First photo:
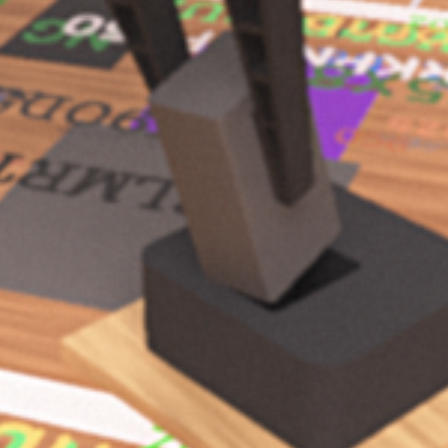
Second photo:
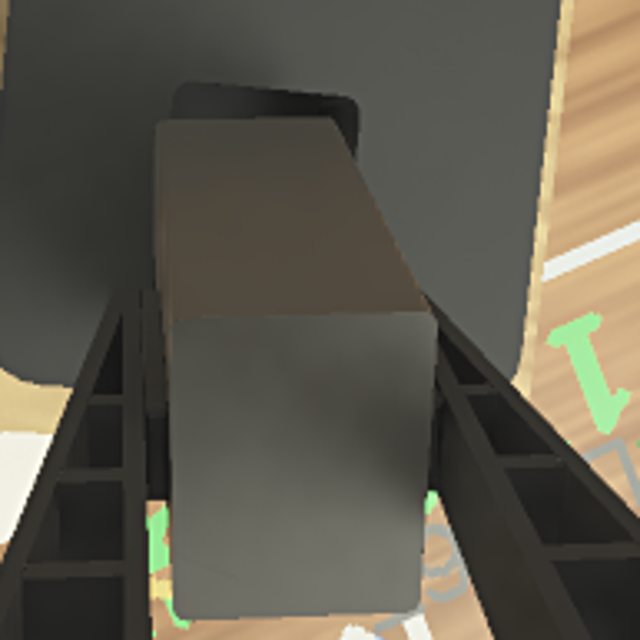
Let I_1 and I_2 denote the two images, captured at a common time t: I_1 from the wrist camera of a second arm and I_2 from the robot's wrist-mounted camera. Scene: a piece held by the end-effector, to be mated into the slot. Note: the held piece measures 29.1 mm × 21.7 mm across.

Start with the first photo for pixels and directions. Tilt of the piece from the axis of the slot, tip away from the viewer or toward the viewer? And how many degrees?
Away, 9°

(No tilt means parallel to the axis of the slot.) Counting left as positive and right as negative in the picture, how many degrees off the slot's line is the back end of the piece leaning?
13°

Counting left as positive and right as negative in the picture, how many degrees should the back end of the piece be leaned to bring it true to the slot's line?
-13°

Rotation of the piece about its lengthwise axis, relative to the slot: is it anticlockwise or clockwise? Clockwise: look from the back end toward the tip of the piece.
Anticlockwise

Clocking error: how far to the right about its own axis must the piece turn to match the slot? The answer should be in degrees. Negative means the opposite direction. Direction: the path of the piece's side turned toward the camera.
-7

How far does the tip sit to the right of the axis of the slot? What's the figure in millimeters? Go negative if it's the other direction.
-3

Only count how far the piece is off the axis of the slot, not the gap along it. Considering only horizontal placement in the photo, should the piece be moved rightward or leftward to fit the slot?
It should be moved rightward.

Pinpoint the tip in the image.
[273, 253]

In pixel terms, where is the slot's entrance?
[285, 270]

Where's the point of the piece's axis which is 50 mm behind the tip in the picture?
[225, 83]

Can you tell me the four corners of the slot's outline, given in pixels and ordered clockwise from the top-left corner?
[206, 274], [296, 229], [364, 266], [274, 314]

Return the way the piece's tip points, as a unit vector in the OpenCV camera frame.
[0.25, 0.71, 0.66]

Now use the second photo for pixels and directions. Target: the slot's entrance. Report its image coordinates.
[256, 213]

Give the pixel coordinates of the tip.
[244, 233]

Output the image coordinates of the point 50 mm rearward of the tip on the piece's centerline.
[296, 453]

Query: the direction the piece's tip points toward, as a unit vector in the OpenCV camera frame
[-0.05, -0.32, 0.94]

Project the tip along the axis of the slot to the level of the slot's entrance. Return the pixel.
[237, 228]

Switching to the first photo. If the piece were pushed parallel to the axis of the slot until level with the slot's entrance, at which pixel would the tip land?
[273, 269]

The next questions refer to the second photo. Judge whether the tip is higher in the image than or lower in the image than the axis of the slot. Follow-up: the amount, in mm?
Lower, 2 mm

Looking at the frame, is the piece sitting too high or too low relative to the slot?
Too low
